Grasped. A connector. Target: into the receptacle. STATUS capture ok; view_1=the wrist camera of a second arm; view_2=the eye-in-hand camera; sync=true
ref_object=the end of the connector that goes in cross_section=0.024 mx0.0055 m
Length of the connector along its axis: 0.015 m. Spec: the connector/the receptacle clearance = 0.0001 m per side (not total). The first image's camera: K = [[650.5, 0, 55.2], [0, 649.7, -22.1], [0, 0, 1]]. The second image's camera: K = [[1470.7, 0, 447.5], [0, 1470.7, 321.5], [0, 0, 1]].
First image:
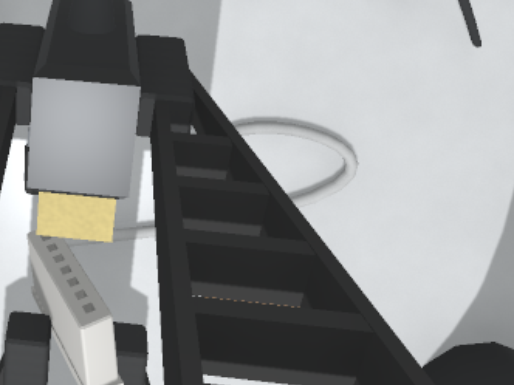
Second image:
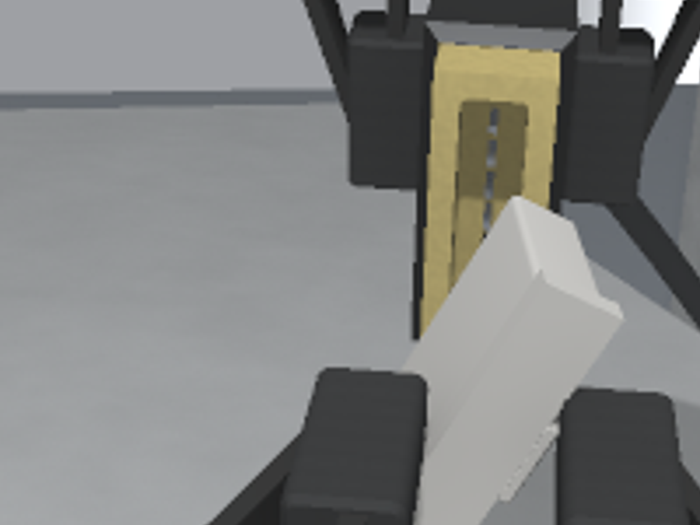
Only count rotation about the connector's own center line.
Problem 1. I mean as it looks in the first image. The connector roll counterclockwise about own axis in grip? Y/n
Yes
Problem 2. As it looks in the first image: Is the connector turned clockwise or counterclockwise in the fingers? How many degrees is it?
27° counterclockwise
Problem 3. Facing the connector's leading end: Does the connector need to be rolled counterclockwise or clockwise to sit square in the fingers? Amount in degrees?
27° clockwise
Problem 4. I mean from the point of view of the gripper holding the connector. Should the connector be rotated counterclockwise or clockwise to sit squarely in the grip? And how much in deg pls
27° counterclockwise
